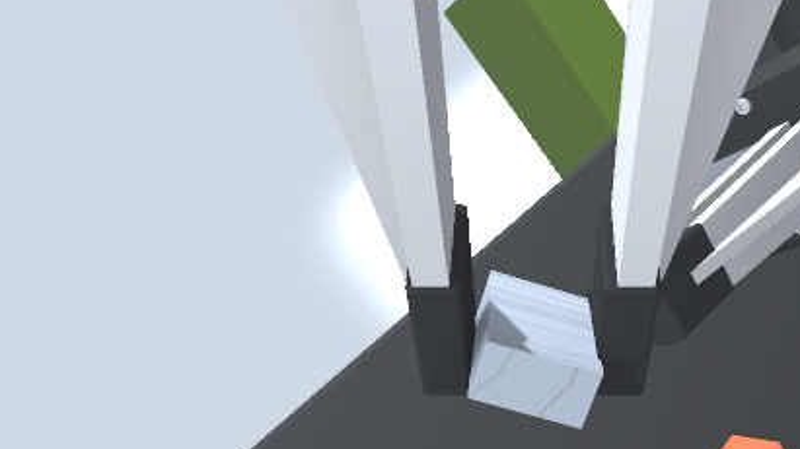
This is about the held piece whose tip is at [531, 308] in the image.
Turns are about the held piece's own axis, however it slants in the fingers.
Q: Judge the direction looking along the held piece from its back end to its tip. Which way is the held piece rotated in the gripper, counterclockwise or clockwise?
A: Clockwise

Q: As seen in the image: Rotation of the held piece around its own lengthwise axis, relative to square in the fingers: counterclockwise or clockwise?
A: Clockwise

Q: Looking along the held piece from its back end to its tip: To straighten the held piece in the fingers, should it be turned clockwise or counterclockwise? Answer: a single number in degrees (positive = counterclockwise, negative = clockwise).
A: +18
